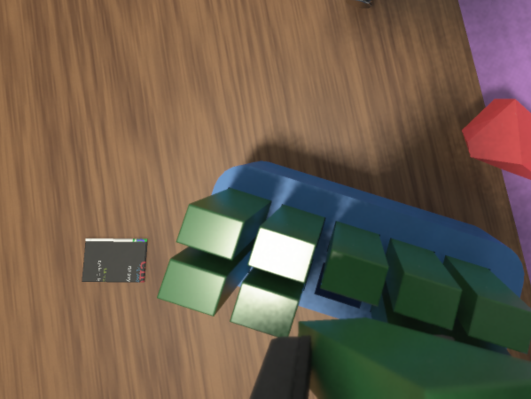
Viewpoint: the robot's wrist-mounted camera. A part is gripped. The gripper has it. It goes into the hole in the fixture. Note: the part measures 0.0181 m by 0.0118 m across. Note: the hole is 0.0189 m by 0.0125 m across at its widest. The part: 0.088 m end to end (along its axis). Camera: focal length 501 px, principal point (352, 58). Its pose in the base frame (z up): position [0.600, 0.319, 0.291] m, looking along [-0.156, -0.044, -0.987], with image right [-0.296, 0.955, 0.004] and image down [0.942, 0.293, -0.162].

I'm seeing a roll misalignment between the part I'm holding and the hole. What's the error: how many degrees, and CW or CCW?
17° CCW

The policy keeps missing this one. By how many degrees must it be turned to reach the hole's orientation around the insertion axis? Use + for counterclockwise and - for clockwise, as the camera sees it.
-17°

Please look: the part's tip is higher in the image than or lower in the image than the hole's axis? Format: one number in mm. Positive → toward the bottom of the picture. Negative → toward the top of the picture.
-5

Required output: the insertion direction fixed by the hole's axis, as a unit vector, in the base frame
[0.00, 0.00, -1.00]

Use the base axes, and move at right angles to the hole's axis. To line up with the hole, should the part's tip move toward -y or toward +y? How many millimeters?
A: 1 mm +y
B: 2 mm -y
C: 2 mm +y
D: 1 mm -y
C

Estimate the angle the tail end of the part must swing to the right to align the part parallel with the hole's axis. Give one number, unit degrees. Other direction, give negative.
-14

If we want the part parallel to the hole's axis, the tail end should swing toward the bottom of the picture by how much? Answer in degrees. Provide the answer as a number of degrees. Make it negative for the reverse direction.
14

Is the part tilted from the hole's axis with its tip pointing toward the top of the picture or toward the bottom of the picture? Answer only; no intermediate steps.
down
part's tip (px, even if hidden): (332, 344)
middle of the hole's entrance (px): (341, 285)
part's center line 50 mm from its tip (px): (394, 380)
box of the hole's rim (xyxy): [314, 262, 368, 308]
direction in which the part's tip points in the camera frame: [-0.24, 0.39, 0.89]
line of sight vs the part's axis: 14°
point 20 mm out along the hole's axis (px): (340, 301)
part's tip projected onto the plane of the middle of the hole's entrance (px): (339, 272)
